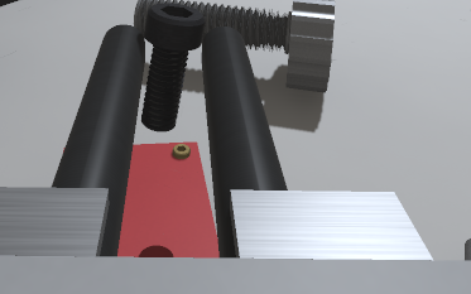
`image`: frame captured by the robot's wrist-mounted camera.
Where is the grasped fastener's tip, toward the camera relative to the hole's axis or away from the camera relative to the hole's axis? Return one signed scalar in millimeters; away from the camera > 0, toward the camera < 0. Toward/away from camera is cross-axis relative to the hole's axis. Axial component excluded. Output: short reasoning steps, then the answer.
Tip at [158, 122], hole at [155, 260]
Gap along the axis ≈ 33.5 mm
Pushed straight in, it lands at [156, 247]
Its miss has a component of 12.3 px away from the camera
Scale that way ≈ 3.53 px/mm
Offset = 12.3 / 3.53 = 3.5 mm
So: 3.5
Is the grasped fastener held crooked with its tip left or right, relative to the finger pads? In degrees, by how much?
Left, 8 deg
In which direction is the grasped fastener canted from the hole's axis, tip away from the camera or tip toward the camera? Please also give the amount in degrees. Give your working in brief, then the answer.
Tip at [158, 122]
20 mm back along its center line: [172, 37]
If it were straight, that would be at [159, 38]
The difference has a component of 1.6 px away from the camera
At about 1.96 px/mm, that's 1.6 / 1.96 = 0.8 mm
Its tail end leans asin(0.8 / 20) = 2° that way, so its tip points toward the camera
So: Toward, 2 deg
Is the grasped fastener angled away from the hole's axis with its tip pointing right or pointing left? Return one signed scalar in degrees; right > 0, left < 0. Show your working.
Tip at [158, 122]
20 mm back along its center line: [172, 37]
If it were straight, that would be at [159, 38]
The difference has a component of 13.5 px right
At about 4.75 px/mm, that's 13.5 / 4.75 = 2.8 mm
Its tail end leans asin(2.8 / 20) = 8° that way, so its tip points left
So: -8
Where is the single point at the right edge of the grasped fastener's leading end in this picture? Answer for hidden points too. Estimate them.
[175, 124]
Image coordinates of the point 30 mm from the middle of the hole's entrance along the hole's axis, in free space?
[157, 146]
